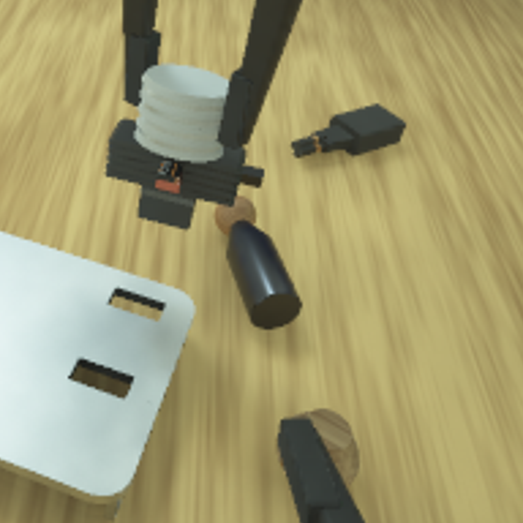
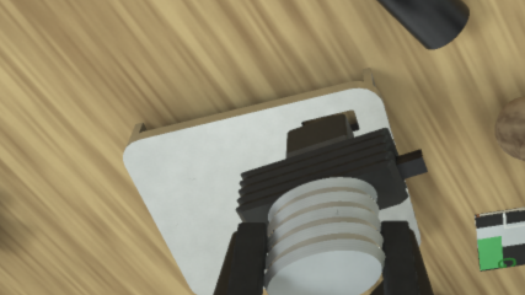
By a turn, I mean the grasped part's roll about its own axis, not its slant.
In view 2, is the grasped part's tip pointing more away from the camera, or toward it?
away
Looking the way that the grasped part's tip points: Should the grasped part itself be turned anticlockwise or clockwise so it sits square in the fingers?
clockwise
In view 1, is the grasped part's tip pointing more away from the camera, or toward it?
away
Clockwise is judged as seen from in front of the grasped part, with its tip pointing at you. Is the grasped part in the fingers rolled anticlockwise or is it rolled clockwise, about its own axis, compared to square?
clockwise
